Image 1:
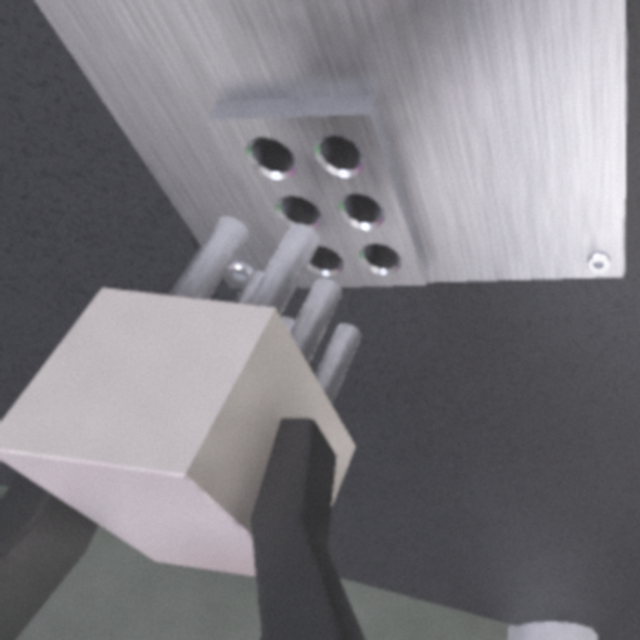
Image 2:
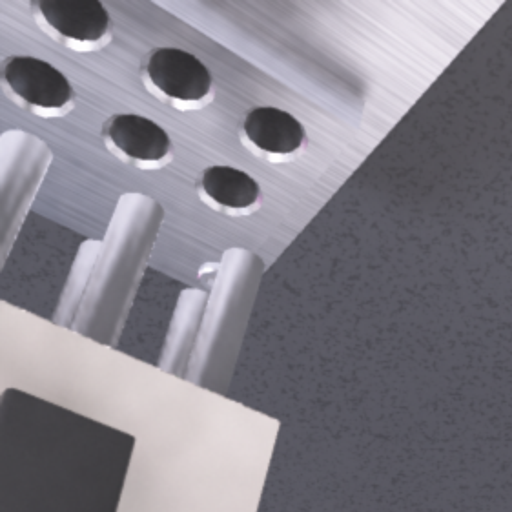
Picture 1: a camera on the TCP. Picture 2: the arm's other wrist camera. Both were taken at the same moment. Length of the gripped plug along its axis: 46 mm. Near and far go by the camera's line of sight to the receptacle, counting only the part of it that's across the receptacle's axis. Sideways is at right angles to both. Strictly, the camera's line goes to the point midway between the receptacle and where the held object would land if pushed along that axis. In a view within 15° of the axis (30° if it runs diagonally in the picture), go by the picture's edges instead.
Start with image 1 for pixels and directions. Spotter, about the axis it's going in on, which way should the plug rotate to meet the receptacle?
Counterclockwise
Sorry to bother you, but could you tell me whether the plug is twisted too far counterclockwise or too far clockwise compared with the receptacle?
Clockwise
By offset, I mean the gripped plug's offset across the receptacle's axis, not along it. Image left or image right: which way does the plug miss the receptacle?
Image left
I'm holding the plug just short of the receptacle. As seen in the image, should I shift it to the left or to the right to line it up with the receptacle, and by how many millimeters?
To the right, 1.6 mm
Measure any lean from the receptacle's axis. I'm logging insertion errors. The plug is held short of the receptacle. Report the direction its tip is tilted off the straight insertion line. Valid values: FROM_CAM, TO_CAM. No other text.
TO_CAM
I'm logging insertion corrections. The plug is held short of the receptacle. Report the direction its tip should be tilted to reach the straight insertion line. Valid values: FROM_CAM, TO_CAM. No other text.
FROM_CAM
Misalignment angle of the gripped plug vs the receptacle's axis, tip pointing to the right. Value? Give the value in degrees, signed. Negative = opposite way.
6.8
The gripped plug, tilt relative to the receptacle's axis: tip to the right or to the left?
Right
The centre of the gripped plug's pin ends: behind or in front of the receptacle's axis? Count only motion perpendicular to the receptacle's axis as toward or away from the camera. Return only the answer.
Behind
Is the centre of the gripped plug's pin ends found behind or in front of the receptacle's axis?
Behind
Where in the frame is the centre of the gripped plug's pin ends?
(296, 284)
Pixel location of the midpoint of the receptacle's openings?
(330, 212)
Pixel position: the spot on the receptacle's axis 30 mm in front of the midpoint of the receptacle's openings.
(290, 334)
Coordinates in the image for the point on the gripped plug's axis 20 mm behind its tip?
(247, 374)
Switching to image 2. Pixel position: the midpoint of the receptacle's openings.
(157, 111)
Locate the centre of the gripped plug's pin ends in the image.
(121, 231)
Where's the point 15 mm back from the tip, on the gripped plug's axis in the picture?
(78, 342)
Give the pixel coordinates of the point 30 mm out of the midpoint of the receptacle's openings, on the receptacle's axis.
(87, 297)
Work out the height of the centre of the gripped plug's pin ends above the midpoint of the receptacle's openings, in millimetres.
17.3 mm
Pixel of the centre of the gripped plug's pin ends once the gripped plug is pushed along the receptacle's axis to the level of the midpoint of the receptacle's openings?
(158, 131)
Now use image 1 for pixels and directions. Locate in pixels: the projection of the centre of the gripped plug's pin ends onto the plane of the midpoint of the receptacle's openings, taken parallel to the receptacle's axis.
(318, 218)
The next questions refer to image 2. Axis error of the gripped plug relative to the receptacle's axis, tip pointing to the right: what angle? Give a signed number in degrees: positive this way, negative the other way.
0.7
